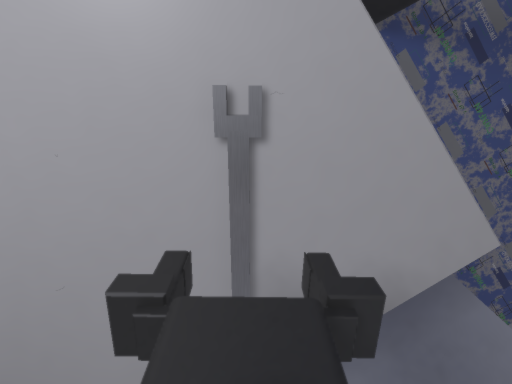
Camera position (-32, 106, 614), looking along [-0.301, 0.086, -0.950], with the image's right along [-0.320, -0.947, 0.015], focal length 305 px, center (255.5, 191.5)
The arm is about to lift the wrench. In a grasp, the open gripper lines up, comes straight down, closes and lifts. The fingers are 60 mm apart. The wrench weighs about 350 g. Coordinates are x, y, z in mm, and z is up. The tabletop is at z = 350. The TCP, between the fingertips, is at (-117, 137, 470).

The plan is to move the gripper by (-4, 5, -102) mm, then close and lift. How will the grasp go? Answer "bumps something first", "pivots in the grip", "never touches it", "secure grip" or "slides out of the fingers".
never touches it

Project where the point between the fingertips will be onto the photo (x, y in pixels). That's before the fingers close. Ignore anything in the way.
(244, 208)
